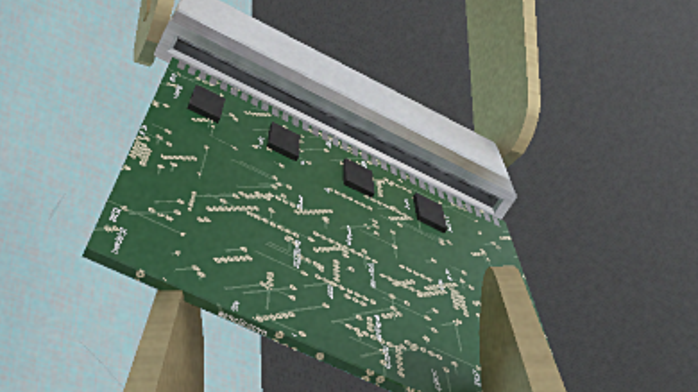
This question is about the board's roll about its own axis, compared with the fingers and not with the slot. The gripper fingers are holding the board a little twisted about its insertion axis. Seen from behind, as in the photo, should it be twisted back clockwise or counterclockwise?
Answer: Counterclockwise
